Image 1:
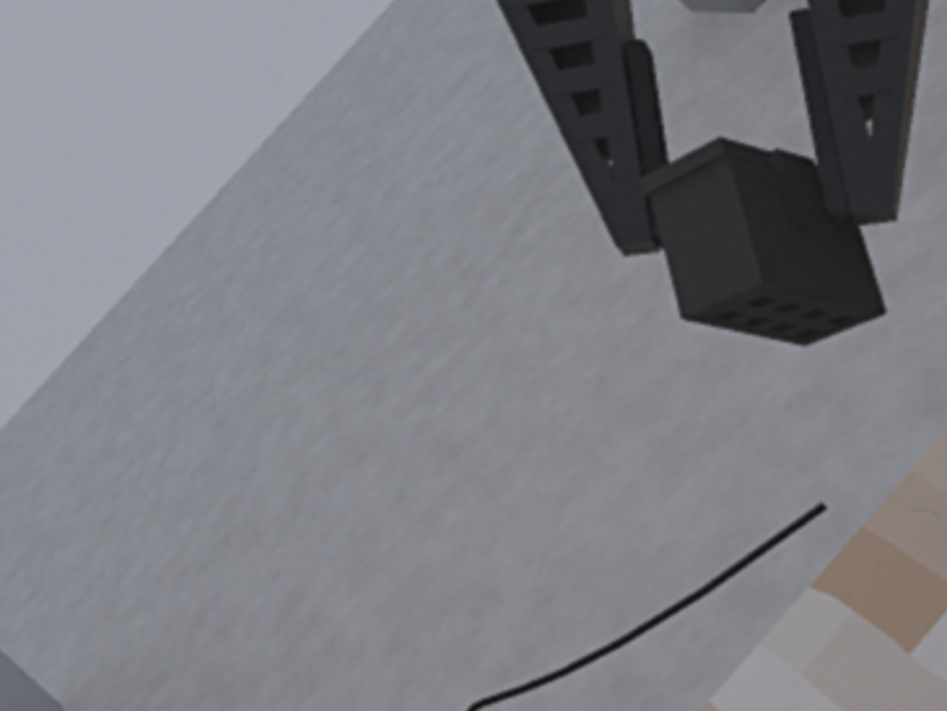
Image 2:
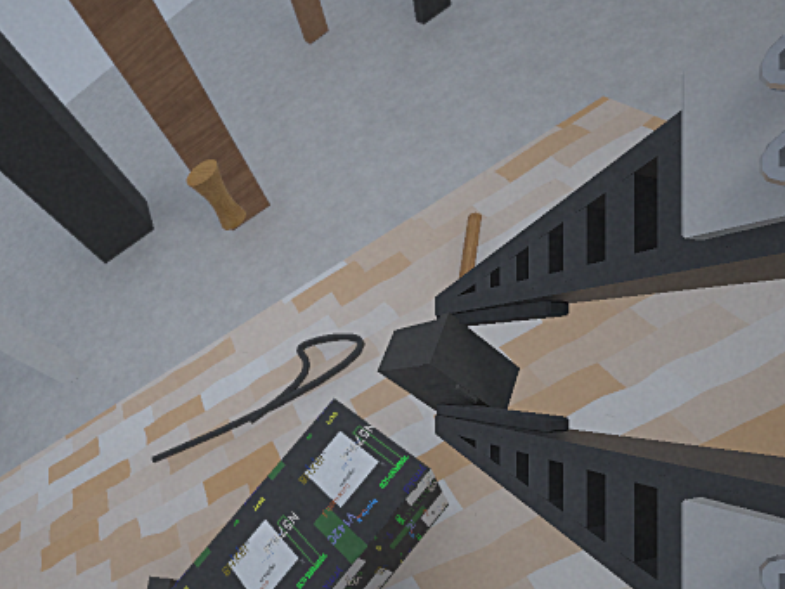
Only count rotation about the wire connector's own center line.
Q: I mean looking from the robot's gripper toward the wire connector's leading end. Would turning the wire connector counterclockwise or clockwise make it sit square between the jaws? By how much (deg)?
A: Counterclockwise, 30.5 deg

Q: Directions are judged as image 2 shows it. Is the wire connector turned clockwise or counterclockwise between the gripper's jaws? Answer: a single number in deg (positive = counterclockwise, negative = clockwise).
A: -30.5

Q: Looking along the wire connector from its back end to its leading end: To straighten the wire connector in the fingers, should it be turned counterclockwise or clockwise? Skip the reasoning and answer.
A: Counterclockwise
